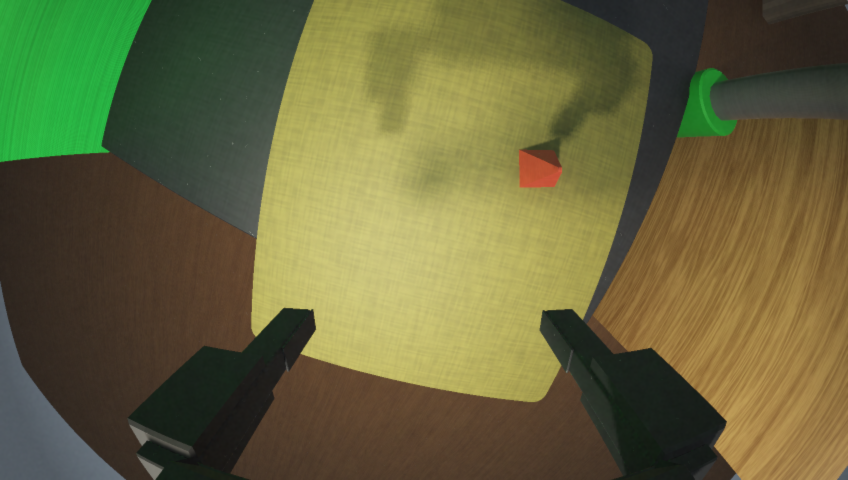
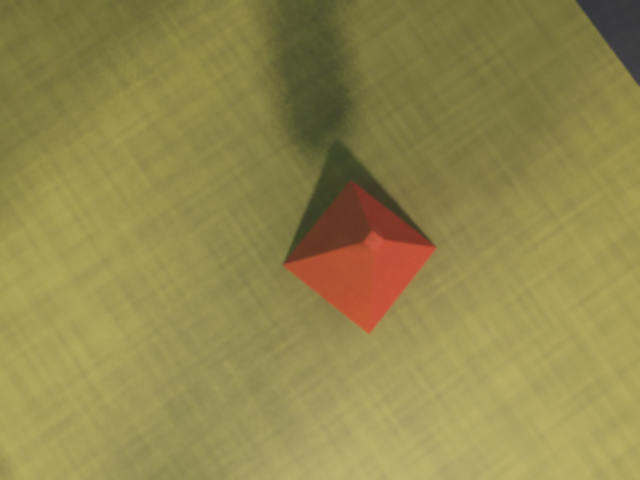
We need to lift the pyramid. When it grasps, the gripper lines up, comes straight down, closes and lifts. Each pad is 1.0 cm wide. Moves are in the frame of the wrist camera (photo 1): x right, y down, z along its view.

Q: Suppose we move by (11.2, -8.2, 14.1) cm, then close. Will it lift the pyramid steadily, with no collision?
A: No

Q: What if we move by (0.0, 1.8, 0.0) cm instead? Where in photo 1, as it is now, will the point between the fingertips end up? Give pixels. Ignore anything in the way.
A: (427, 364)

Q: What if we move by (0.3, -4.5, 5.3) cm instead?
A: (431, 219)

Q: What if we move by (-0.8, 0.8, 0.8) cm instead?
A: (410, 336)

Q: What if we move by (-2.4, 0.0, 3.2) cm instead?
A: (379, 306)
